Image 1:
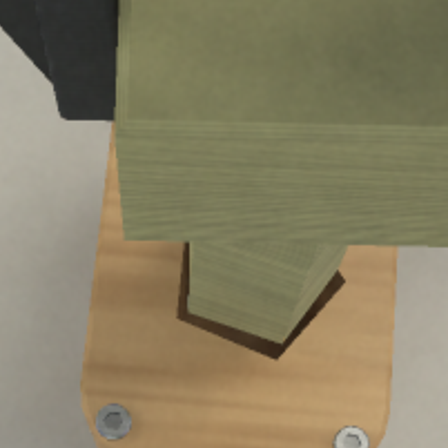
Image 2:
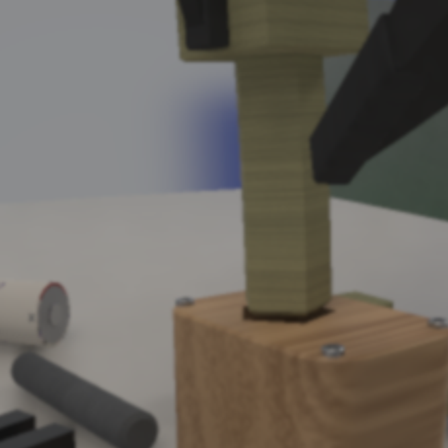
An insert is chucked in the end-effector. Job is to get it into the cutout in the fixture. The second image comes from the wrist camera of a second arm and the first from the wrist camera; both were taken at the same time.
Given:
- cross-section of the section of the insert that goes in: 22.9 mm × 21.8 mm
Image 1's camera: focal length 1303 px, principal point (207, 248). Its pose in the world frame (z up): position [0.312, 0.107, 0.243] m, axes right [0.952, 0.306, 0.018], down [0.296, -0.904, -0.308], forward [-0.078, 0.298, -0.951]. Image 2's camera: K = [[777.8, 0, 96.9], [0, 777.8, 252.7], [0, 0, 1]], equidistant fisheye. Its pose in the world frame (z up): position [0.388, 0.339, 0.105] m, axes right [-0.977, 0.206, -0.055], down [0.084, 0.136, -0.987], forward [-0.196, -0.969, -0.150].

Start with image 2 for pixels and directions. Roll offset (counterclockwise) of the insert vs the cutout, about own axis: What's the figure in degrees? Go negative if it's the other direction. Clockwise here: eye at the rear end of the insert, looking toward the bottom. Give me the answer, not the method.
4

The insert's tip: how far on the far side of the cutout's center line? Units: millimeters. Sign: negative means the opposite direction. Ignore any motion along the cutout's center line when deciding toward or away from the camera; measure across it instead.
-0.2
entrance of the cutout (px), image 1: (255, 273)
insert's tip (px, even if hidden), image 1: (255, 269)
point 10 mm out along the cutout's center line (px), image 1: (258, 252)
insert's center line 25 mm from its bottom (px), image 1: (268, 212)
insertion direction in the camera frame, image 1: [-0.02, 0.31, 0.95]
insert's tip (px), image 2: (285, 306)
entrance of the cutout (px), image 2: (285, 311)
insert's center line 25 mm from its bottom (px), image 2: (282, 208)
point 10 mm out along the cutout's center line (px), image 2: (284, 273)
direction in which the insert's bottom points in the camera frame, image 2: [0.07, 0.99, 0.16]
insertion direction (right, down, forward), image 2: [0.05, 0.99, 0.15]
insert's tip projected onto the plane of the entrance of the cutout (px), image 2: (285, 312)
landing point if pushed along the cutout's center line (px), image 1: (255, 272)
